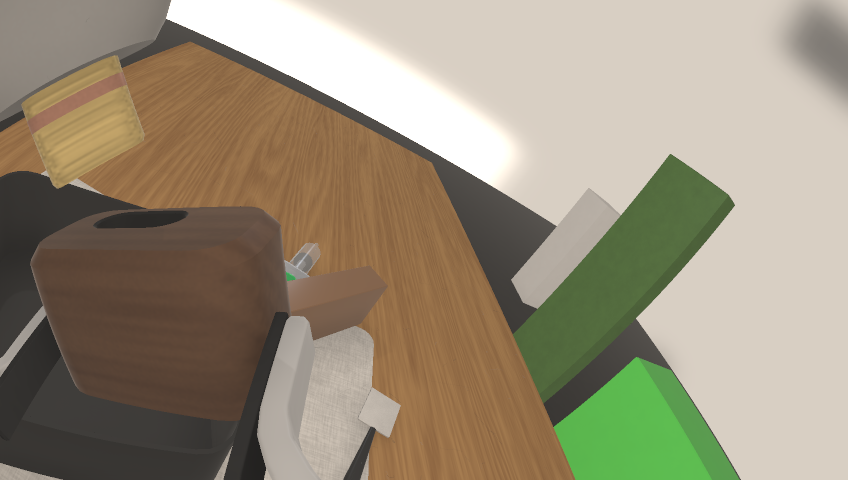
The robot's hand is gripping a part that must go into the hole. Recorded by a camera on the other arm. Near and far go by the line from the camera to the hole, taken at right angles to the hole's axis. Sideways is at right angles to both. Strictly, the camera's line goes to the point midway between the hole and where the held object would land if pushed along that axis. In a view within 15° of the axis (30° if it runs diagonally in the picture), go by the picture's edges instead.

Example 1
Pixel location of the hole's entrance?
(138, 219)
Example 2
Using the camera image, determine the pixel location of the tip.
(99, 163)
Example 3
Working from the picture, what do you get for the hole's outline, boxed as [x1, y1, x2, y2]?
[95, 211, 185, 227]
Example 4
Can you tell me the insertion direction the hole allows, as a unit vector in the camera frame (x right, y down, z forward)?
[-0.02, 0.94, 0.35]
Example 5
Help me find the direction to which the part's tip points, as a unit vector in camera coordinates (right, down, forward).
[0.19, 0.83, 0.52]
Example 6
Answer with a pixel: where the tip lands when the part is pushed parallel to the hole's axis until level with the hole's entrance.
(109, 225)
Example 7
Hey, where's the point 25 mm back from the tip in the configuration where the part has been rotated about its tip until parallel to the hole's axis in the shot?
(94, 14)
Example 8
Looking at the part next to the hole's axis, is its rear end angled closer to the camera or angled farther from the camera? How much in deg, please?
0 degrees
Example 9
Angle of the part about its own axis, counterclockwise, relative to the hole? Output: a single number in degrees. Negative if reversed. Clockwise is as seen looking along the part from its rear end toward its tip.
+40
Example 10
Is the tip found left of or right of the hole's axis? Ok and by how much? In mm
left, 6 mm
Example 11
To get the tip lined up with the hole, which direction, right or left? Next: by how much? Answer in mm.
right, 6 mm
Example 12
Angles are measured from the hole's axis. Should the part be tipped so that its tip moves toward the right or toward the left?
Its tip should move toward the left.
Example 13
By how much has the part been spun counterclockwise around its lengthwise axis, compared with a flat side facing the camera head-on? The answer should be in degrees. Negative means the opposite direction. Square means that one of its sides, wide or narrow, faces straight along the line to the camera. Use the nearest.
-4
